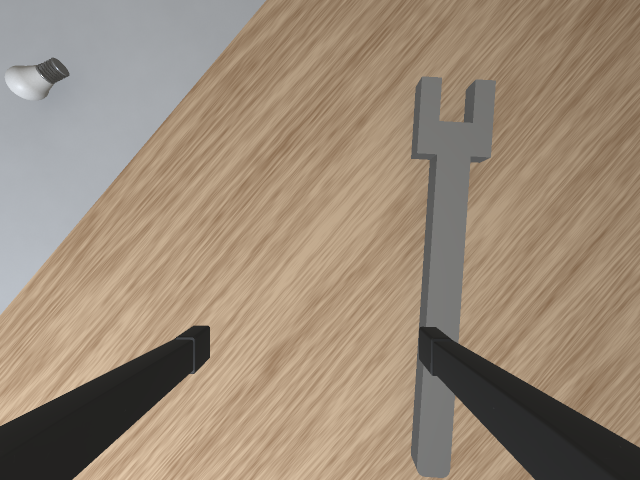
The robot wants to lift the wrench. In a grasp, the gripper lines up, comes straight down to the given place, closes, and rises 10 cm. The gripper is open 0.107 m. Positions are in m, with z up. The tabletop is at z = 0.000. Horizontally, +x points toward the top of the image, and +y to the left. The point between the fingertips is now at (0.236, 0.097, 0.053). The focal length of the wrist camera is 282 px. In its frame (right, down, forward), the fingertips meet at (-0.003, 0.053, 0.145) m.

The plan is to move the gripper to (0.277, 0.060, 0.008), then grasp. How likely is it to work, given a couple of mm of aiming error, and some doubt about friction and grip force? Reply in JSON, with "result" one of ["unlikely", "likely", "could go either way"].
{"result": "unlikely"}

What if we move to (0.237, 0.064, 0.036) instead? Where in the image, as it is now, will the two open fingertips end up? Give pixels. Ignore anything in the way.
(278, 330) and (467, 331)

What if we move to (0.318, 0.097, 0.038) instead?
(220, 187) and (410, 187)
